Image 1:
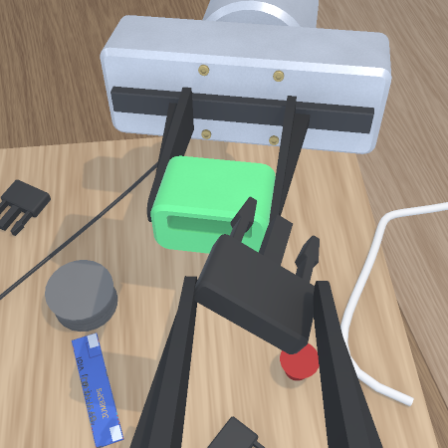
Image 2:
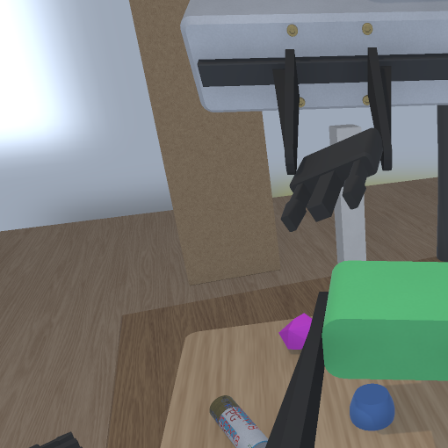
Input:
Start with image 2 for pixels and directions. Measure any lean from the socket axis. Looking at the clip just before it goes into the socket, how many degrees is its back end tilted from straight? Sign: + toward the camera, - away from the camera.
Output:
+6°
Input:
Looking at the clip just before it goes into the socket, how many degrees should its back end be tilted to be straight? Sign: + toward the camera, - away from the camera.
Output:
-6°
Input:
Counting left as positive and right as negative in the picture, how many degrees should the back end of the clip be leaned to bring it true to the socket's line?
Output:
6°
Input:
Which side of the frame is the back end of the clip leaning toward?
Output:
Right
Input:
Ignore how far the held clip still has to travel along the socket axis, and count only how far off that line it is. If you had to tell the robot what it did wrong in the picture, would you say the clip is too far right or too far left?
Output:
I'd say it's too far left.
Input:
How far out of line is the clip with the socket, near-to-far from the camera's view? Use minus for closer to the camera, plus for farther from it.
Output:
-14.2 mm
